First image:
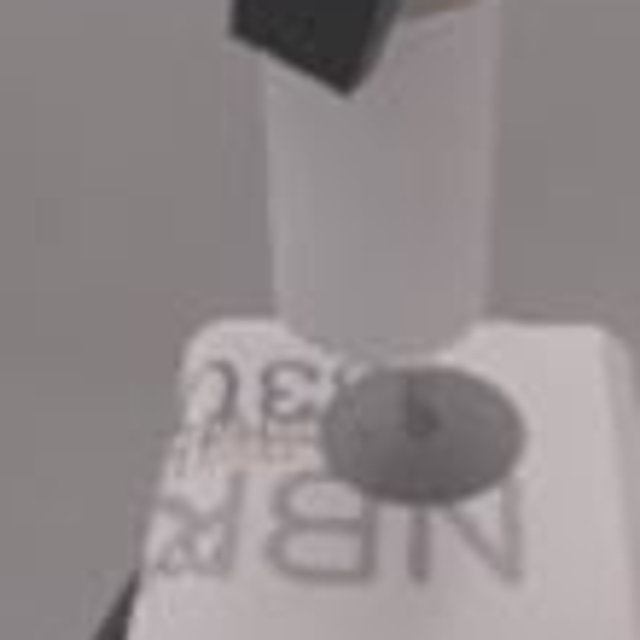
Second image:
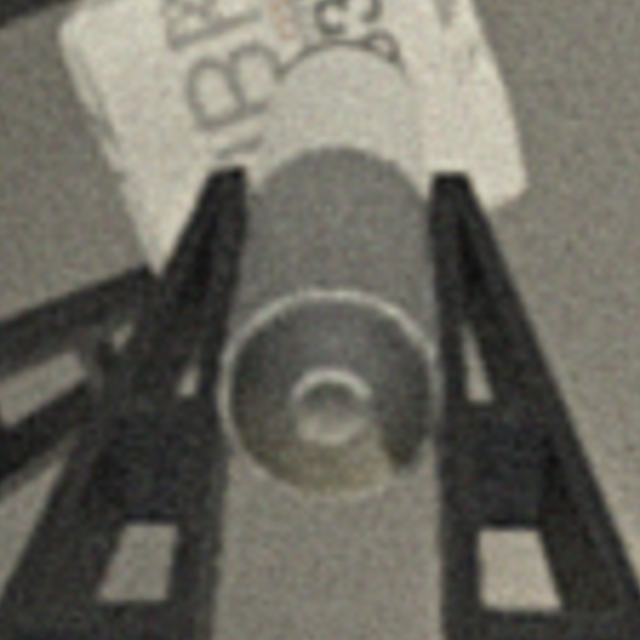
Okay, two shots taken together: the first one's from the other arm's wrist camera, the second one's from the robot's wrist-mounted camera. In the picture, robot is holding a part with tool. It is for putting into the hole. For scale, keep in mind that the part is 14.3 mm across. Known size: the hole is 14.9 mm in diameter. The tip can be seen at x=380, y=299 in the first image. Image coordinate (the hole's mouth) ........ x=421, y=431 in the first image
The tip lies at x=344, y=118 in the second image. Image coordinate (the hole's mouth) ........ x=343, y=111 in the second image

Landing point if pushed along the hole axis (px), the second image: x=345, y=80
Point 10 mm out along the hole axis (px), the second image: x=341, y=148
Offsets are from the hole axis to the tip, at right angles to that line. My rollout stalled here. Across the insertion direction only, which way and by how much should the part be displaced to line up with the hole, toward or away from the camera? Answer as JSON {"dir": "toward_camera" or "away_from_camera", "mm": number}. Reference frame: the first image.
{"dir": "toward_camera", "mm": 1.4}
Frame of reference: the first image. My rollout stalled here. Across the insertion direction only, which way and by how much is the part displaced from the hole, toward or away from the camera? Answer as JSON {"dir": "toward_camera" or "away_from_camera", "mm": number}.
{"dir": "away_from_camera", "mm": 1.4}
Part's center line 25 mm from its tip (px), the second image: x=338, y=232
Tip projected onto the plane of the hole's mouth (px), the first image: x=381, y=418
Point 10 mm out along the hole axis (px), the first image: x=422, y=320
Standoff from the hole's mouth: 10.7 mm
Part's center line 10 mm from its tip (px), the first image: x=380, y=176
